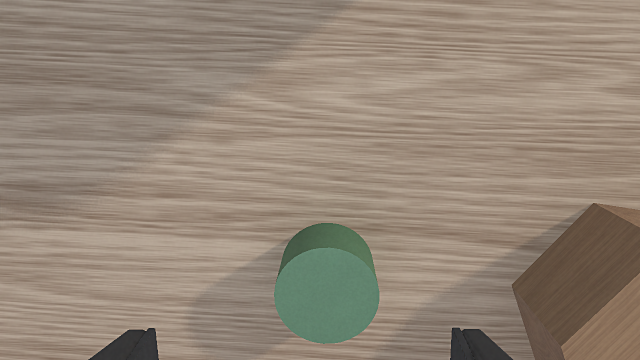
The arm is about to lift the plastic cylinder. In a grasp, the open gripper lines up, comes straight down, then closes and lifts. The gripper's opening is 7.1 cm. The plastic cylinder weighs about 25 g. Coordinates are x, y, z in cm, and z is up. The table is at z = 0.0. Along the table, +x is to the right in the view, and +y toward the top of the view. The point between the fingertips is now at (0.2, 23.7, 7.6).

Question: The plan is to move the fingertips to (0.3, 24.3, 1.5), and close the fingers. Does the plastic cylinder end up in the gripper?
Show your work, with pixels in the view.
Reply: Open fingertips: (218, 238) and (414, 236)
Their height above the table: 1.5 cm
Way in: clear.
The fingers overlap it by 1.1 cm from their tips.
They only catch its edge, so the first finger pushes it aside.
Answer: No.

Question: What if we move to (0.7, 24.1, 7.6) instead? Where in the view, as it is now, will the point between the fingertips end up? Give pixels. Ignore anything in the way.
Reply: (322, 332)

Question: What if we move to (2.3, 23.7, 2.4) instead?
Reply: (372, 261)

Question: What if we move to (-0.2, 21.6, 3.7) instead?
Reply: (298, 336)
